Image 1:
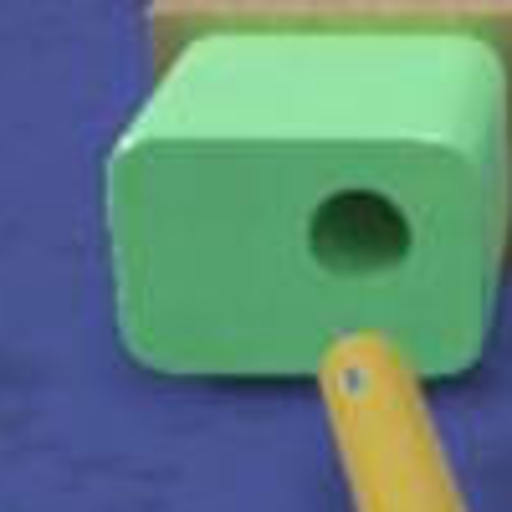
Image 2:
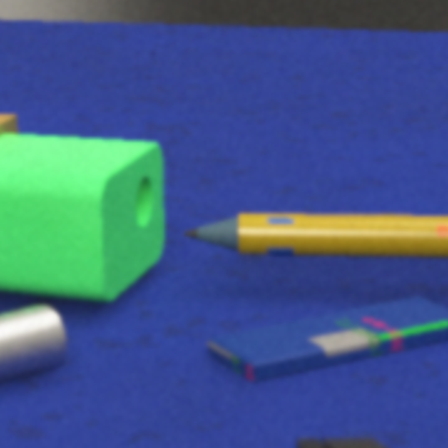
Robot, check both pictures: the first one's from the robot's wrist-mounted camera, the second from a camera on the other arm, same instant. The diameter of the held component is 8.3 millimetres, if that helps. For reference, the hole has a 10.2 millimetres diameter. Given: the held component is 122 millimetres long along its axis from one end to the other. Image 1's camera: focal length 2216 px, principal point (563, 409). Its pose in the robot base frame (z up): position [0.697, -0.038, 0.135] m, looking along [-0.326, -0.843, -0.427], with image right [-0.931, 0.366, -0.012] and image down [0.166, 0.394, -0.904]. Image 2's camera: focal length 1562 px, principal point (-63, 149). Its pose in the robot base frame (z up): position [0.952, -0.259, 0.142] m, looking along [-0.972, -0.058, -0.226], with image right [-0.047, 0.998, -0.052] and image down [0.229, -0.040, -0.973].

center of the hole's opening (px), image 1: (359, 237)
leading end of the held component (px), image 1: (349, 329)
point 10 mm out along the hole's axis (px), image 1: (345, 274)
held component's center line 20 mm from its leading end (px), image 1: (379, 417)
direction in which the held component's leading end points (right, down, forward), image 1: [-0.22, -0.42, 0.88]
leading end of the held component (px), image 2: (184, 233)
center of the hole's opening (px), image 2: (144, 201)
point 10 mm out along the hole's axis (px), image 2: (191, 204)
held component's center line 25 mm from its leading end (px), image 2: (310, 235)
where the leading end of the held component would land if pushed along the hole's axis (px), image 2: (144, 230)
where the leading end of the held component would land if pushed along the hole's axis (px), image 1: (361, 295)
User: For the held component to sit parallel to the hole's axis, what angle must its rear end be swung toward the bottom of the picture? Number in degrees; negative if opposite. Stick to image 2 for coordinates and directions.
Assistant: 4
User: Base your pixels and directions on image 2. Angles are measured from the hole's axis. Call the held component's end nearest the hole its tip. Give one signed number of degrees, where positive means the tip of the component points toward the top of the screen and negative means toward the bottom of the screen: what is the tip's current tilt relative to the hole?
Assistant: -4
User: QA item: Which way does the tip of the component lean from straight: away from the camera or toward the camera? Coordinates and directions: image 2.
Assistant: The tip leans 15° toward the camera.
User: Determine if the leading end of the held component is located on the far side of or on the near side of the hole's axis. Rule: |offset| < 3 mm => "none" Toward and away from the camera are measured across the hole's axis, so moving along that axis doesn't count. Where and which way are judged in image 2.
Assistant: none
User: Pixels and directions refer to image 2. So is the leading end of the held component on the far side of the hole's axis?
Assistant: yes
